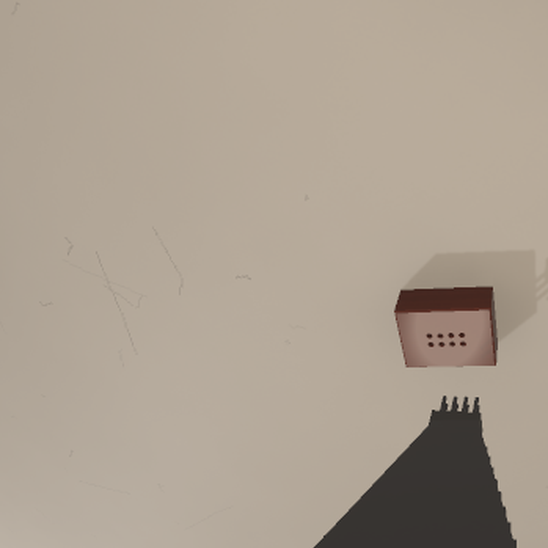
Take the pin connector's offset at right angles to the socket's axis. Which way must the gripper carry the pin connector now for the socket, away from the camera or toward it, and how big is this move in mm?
Toward the camera, 11 mm.

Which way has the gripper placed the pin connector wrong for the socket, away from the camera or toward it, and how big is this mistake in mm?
Away from the camera, 11 mm.

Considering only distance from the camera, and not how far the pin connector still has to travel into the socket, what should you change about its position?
Move it closer to the camera

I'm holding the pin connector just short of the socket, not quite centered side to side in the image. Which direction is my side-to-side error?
Rightward.

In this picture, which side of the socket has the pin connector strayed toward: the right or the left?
It has strayed toward the right.

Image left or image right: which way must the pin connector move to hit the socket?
Image left
